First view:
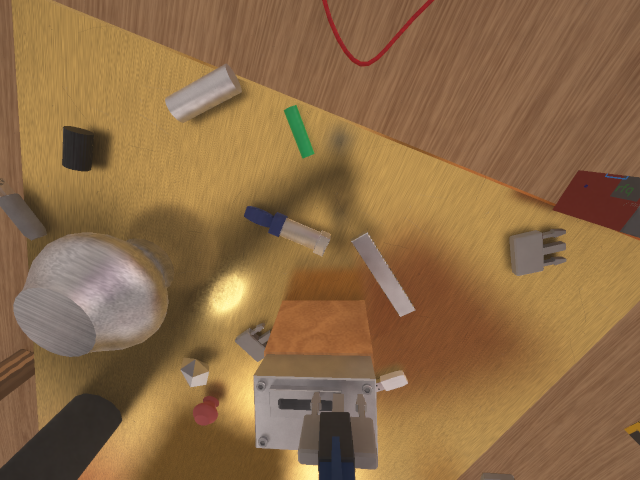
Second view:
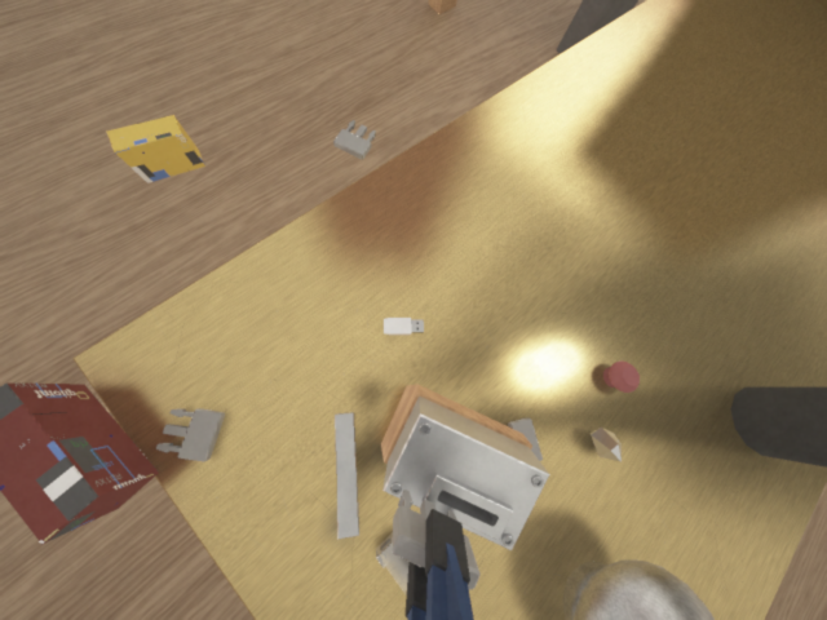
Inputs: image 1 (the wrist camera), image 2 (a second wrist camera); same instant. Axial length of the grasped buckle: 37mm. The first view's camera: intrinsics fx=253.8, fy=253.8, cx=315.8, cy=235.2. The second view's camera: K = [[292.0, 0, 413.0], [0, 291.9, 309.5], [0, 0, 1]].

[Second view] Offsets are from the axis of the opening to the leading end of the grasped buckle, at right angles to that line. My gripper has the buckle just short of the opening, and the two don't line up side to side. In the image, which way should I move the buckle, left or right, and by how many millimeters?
Right, 20.3 mm
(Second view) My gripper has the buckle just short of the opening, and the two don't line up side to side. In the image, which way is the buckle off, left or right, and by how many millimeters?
Left, 20.3 mm
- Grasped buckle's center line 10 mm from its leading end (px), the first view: (338, 410)
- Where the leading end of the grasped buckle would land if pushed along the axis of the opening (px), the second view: (427, 503)
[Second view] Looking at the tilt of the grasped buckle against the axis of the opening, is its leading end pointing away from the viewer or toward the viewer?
Away
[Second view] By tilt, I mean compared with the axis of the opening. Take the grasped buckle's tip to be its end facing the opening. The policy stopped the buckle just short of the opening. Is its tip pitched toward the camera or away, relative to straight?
Its tip is pitched away from the camera.
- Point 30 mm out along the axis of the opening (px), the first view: (296, 447)
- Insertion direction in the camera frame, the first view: [0.10, -0.02, 0.99]
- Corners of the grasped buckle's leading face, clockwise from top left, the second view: (404, 488), (454, 512), (450, 521), (400, 498)
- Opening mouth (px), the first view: (305, 404)
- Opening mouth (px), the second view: (468, 508)
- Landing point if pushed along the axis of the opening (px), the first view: (338, 395)
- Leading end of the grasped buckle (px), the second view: (427, 505)
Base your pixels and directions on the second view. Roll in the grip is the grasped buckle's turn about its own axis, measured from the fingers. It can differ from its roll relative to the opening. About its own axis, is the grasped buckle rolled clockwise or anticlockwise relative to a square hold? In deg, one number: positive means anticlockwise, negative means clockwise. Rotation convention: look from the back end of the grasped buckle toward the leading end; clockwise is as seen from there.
0
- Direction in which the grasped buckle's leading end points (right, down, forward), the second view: [-0.05, 0.06, 1.00]
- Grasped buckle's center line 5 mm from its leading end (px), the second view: (428, 511)
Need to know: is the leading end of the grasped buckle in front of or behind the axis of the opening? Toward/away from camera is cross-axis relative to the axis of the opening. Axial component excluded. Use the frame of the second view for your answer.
In front
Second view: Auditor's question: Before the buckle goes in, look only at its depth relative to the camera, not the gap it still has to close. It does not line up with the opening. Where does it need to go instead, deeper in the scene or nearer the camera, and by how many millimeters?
Deeper in the scene, 5.9 mm
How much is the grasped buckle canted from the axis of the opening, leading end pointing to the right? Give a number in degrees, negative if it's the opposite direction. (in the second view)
-4
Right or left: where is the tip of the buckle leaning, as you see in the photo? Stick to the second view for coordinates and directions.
left
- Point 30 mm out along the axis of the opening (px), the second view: (481, 560)
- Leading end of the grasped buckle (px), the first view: (338, 396)
